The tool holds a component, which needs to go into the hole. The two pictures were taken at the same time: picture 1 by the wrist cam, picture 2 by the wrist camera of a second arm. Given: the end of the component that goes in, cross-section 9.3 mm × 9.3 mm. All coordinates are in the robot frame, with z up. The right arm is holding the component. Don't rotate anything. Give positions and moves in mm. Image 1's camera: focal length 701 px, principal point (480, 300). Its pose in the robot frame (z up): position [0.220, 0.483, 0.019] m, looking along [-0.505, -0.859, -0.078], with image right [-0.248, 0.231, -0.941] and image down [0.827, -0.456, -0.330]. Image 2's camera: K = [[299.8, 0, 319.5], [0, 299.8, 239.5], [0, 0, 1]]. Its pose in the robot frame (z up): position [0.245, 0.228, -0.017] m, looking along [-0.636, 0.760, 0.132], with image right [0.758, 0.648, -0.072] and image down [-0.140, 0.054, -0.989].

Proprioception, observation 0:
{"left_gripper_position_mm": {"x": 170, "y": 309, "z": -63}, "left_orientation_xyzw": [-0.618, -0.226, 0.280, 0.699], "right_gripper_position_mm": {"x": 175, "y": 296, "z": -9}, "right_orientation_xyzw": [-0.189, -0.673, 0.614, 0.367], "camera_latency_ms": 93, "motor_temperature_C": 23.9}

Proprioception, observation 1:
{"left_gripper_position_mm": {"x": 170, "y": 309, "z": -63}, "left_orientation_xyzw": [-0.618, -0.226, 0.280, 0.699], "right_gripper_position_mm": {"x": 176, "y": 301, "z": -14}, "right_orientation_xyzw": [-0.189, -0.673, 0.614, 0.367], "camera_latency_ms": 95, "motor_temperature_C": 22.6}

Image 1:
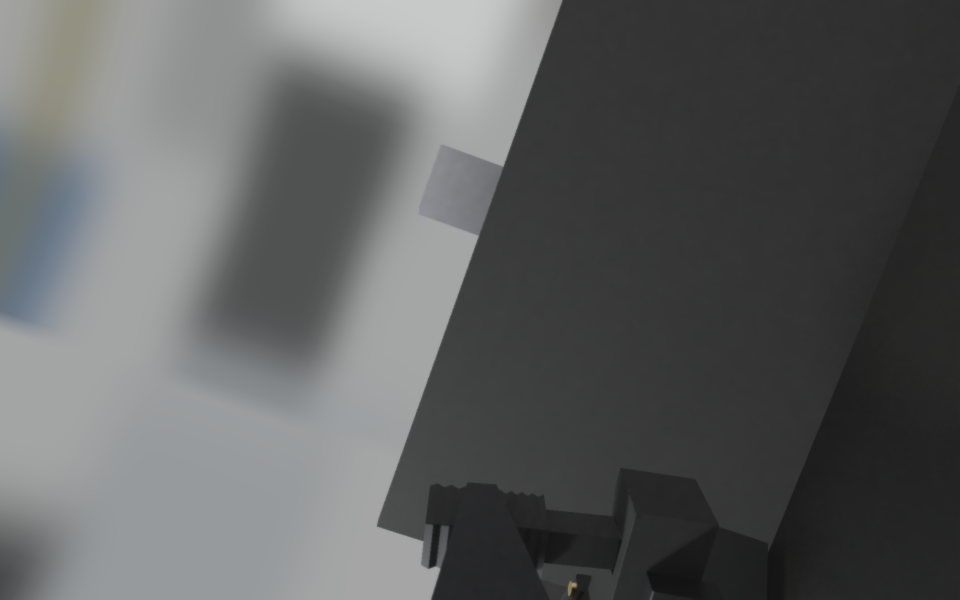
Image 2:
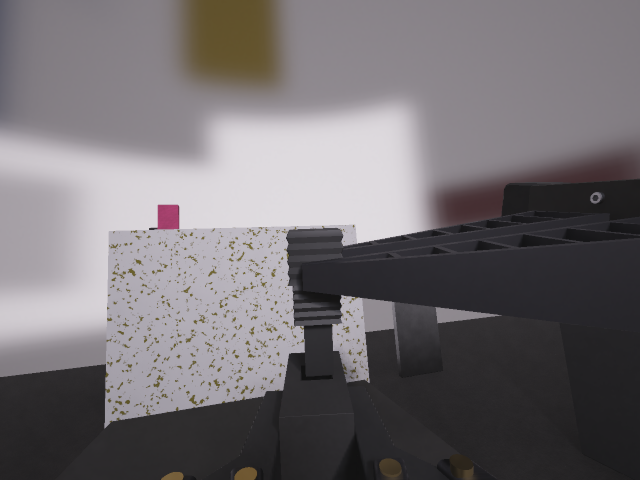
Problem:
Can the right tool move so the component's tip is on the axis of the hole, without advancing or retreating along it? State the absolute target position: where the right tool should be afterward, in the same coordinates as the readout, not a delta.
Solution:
{"x": 176, "y": 299, "z": -14}

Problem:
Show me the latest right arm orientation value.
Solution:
[-0.189, -0.673, 0.614, 0.367]

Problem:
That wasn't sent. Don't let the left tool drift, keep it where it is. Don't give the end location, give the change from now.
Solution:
{"x": 0, "y": 0, "z": 0}
